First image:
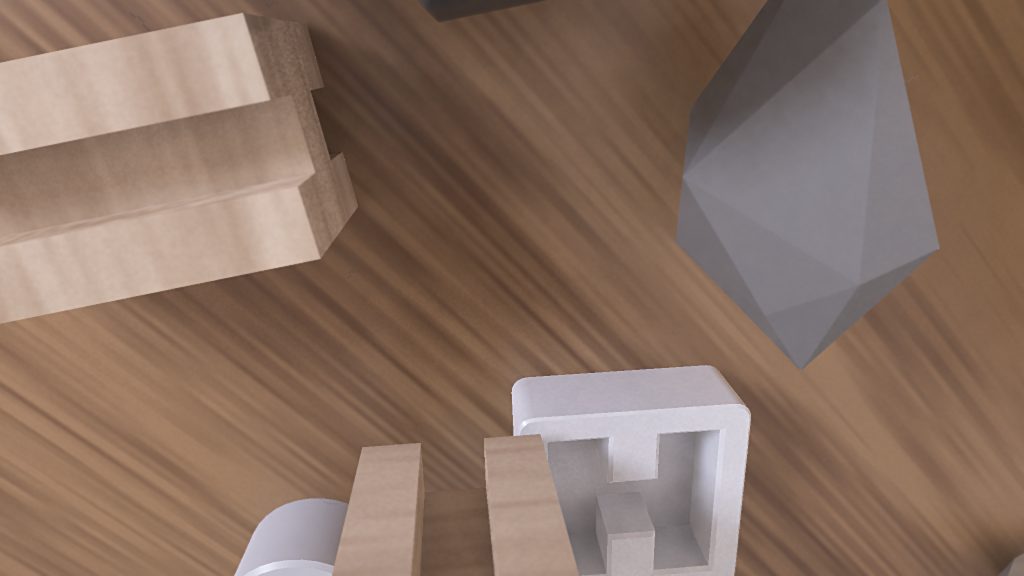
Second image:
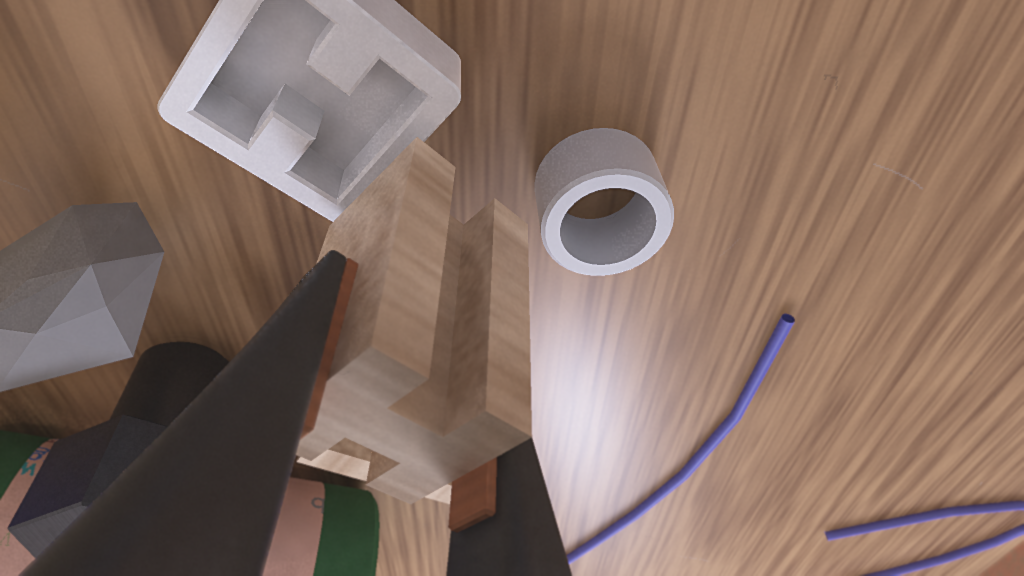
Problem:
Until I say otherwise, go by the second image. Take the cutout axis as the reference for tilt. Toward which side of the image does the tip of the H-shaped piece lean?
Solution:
Right
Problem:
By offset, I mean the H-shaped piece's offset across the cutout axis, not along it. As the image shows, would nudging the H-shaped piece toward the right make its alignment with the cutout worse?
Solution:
Yes
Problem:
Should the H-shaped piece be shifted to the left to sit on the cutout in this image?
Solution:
Yes
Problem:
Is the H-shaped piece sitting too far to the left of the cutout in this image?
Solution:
No
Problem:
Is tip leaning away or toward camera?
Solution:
toward
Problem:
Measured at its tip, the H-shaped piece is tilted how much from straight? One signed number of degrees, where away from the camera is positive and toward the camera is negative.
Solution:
-2°
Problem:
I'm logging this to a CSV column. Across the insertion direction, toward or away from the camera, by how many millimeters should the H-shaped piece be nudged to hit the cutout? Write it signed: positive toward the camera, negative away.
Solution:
15.9
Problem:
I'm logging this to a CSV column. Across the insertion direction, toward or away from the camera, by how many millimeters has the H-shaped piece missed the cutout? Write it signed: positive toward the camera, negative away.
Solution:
-15.9
